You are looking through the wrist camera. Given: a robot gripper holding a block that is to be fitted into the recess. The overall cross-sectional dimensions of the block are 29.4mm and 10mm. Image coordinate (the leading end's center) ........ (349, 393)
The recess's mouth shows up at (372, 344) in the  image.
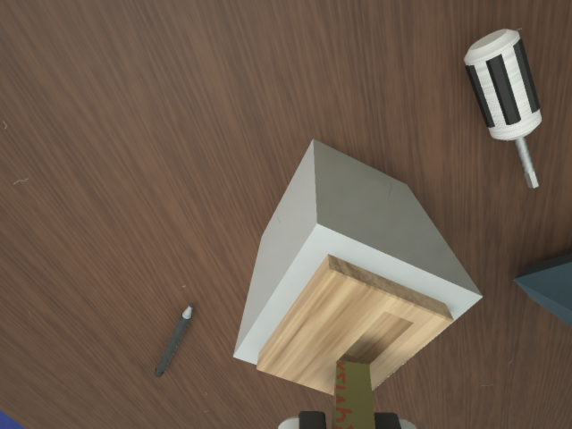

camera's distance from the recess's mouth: 11.2 cm
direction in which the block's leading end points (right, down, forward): [0.17, -0.39, 0.91]
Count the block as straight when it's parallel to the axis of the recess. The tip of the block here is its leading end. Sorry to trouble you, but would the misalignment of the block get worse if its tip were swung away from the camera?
Yes
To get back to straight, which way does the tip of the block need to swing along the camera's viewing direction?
Toward the camera
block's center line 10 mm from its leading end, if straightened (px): (353, 426)
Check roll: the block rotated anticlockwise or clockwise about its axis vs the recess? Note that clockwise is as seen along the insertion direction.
anticlockwise
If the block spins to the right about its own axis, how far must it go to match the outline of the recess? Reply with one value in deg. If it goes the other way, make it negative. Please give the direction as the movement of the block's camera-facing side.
26
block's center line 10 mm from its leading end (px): (349, 423)
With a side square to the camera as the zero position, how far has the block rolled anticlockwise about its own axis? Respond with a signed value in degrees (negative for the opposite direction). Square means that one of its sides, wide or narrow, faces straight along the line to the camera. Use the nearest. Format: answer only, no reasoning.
-5
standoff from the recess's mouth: 8.7 mm
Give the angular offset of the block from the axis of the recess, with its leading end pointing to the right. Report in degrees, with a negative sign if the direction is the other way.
4
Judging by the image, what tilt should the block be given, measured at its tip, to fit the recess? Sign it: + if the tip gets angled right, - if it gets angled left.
-4°
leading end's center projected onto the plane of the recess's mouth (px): (346, 368)
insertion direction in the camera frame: [0.07, -0.51, 0.86]
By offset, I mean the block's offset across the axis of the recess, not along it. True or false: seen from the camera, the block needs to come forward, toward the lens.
True
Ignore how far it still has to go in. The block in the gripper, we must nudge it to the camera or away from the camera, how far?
To the camera, 12.5 mm.
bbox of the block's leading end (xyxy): [331, 359, 369, 424]
